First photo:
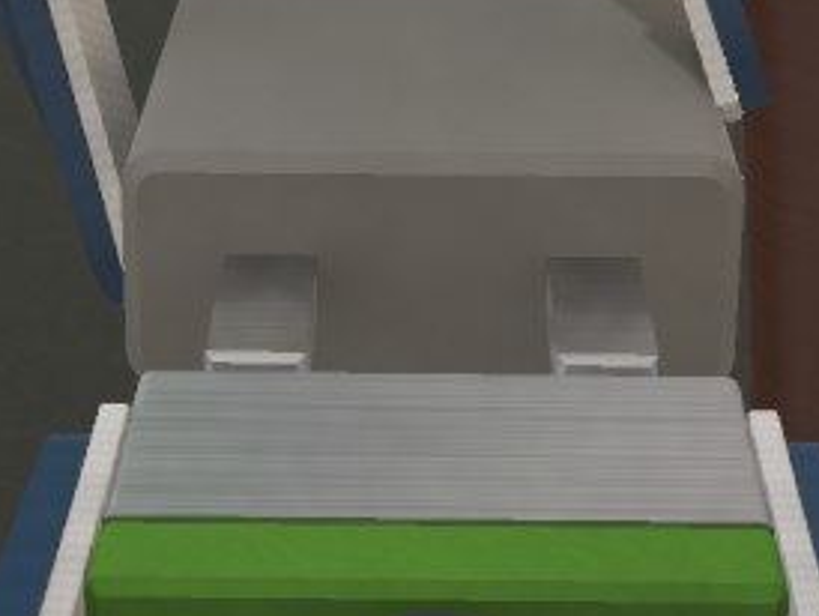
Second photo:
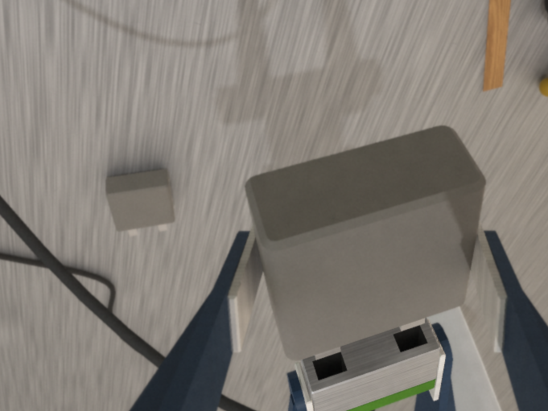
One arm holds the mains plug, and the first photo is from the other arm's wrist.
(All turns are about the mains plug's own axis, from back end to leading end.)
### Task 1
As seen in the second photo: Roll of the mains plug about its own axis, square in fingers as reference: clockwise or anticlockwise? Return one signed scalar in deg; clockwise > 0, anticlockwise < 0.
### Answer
-19.6
